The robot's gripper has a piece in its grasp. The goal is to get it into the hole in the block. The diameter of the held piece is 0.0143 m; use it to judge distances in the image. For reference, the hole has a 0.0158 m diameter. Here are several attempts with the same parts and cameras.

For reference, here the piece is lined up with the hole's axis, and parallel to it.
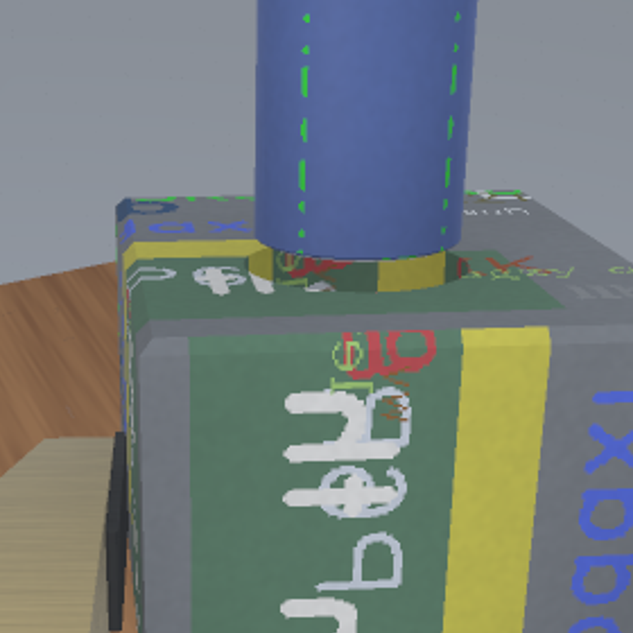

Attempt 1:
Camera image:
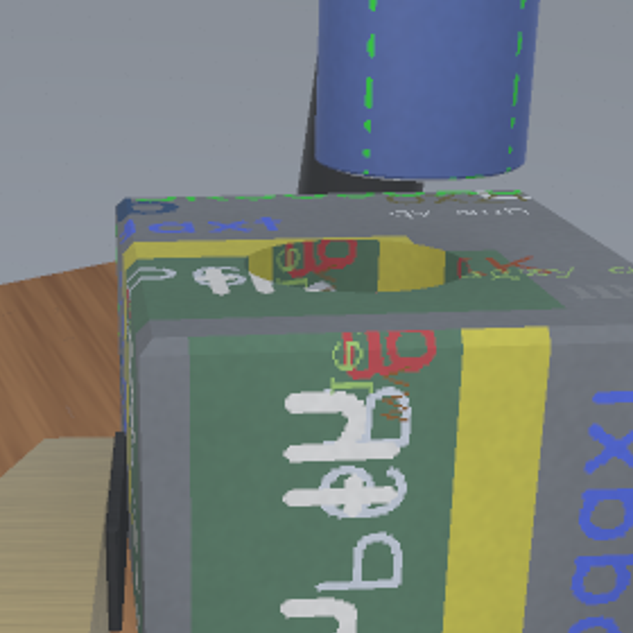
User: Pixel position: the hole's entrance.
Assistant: (355, 263)

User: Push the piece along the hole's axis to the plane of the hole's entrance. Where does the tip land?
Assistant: (413, 260)

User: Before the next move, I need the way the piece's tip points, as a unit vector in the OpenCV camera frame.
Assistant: [0.00, 0.90, 0.43]

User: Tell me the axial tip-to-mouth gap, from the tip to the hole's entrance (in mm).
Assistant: 7 mm

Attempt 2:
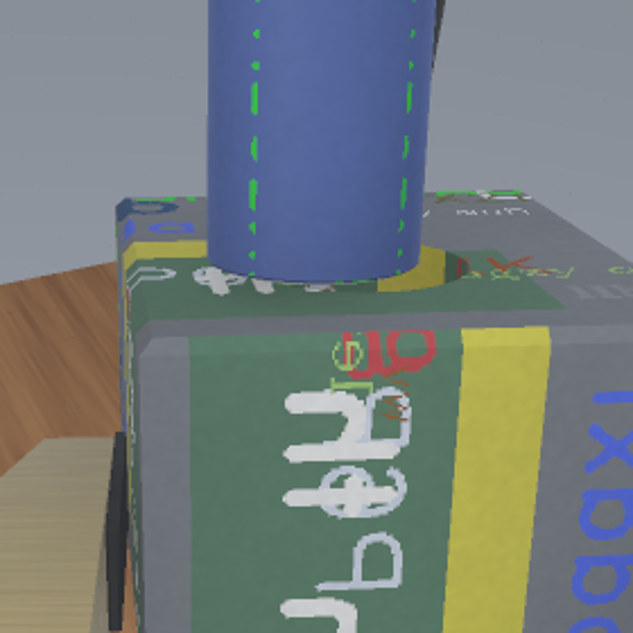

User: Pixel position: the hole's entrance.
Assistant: (355, 263)

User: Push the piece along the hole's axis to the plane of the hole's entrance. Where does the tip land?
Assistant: (311, 276)

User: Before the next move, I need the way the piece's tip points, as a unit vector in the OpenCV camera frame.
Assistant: [0.00, 0.92, 0.40]

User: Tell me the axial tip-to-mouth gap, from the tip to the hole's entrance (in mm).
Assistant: 1 mm

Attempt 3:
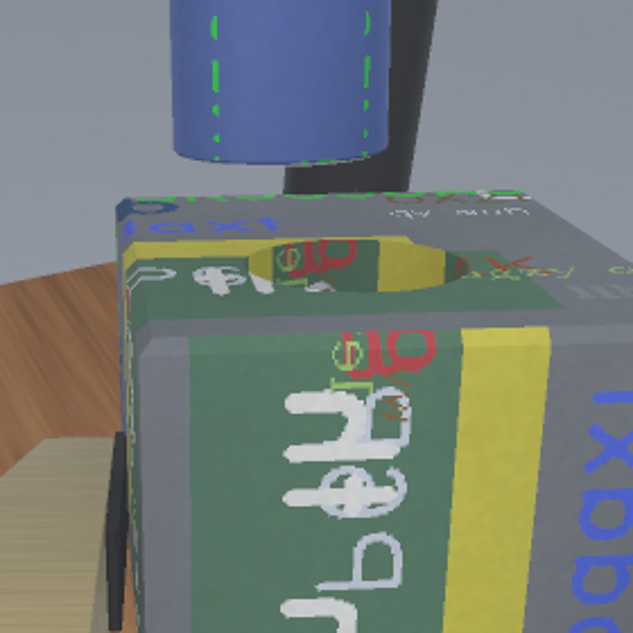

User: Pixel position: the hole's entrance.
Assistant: (355, 263)

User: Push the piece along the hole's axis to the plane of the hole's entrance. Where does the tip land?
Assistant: (277, 268)

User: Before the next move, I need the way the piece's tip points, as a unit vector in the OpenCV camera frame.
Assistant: [0.02, 0.92, 0.39]

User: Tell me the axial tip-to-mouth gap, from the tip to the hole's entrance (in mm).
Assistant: 8 mm
